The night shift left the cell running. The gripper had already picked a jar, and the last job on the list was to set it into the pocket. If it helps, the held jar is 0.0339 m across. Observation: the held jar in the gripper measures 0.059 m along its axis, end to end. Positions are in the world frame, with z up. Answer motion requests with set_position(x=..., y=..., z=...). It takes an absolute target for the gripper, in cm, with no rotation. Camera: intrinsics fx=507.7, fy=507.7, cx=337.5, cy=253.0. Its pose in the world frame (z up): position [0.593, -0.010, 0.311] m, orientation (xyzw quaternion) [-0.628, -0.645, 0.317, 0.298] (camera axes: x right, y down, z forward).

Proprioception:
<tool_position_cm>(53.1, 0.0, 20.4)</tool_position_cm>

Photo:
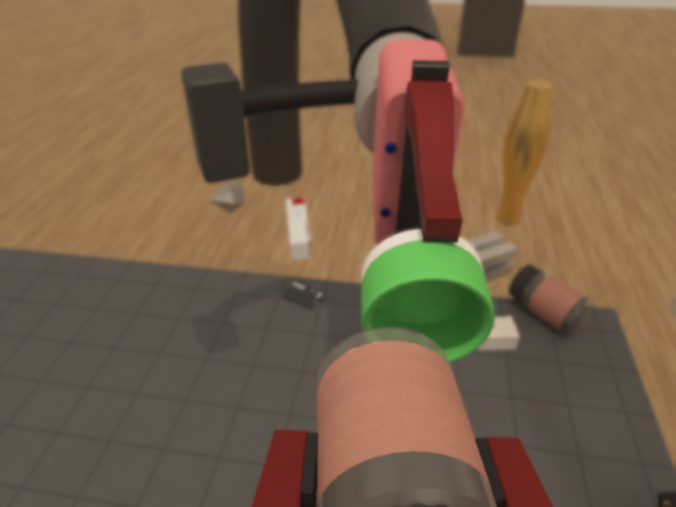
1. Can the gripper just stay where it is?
set_position(x=53.1, y=0.0, z=20.4)
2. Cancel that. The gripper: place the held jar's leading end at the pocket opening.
set_position(x=49.9, y=1.6, z=18.9)
